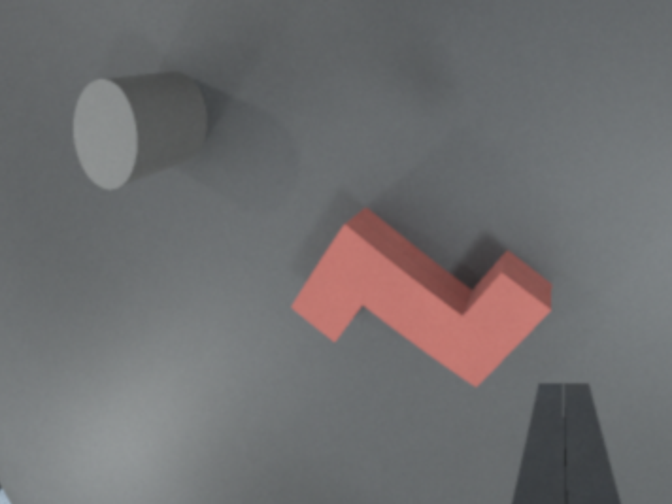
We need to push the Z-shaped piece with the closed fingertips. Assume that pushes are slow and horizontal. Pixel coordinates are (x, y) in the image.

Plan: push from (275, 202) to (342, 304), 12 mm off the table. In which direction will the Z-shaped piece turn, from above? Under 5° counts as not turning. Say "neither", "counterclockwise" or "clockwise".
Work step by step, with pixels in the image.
In the image, it goes mostly down.
The center of mass is at (418, 297).
The push's line passes left of the center of mass.
Pushing down, left of the center of mass, turns it counterclockwise.
Answer: counterclockwise
